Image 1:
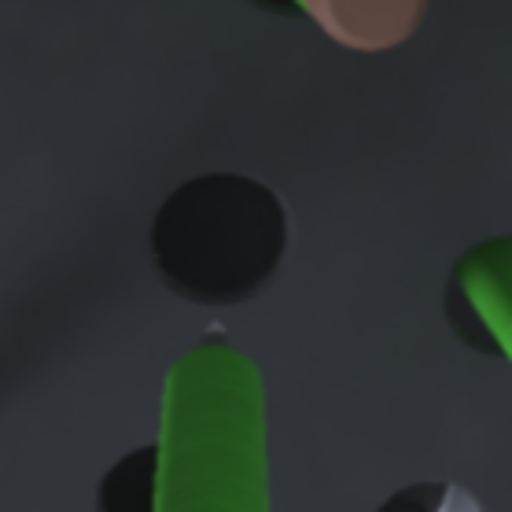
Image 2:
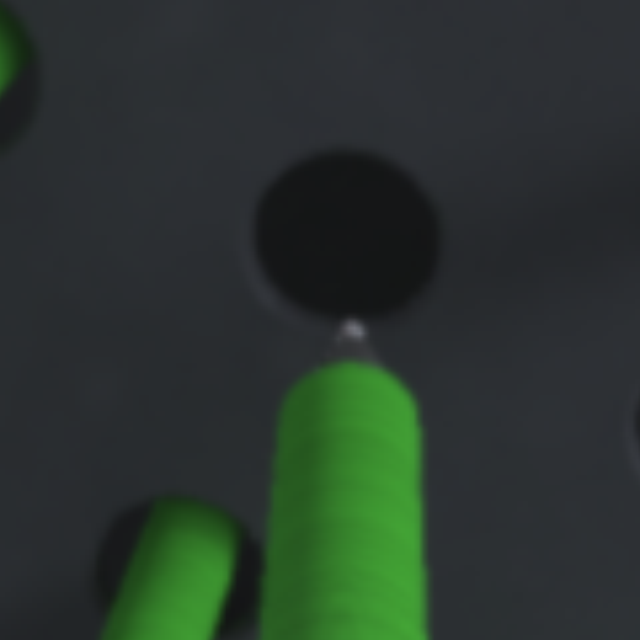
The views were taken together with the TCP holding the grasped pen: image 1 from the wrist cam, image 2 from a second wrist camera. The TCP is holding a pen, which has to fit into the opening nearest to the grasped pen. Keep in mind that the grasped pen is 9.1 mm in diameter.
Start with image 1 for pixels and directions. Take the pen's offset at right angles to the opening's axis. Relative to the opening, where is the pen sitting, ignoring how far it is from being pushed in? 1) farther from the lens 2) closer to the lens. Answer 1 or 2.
1
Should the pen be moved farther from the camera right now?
No
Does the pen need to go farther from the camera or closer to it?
Closer to the camera, by 1.7 mm.
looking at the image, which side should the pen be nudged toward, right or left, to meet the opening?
right
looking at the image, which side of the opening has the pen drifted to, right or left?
left
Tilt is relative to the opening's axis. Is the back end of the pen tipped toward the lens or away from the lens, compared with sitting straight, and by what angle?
Toward the lens, 1.6°
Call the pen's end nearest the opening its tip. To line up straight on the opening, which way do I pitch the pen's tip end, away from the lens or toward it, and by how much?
Toward the lens, 1.6°
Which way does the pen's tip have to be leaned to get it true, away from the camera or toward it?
Toward
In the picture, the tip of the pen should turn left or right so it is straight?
left
